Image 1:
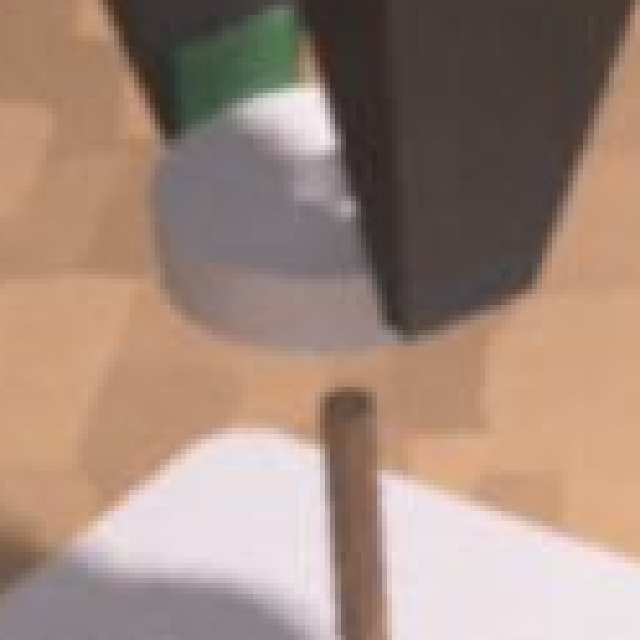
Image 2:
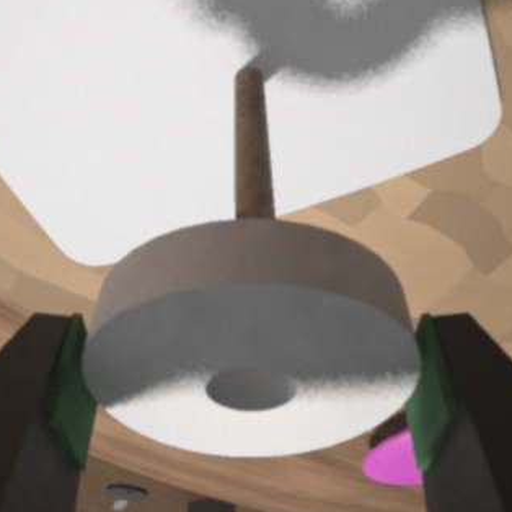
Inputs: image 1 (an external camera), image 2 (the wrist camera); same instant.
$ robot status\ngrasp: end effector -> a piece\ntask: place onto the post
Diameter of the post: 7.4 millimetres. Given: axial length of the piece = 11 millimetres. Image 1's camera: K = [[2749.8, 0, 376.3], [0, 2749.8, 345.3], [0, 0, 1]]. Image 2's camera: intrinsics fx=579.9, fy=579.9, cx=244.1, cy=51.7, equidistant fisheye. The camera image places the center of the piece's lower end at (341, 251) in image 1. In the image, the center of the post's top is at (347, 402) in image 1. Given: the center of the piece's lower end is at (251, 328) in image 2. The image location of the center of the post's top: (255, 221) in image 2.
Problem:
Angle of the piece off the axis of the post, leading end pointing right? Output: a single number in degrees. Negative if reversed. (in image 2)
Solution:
+1
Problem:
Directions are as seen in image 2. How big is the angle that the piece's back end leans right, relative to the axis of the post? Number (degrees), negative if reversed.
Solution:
-1
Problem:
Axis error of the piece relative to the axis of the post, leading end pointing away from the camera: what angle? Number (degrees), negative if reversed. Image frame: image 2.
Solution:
+2
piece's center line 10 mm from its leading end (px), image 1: (335, 183)
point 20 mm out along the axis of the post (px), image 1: (337, 269)
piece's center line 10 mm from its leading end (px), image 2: (251, 384)
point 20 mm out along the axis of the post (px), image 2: (259, 311)
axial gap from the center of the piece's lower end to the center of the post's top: 23.2 mm
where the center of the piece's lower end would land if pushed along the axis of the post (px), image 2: (248, 221)
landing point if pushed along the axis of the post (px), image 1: (352, 406)
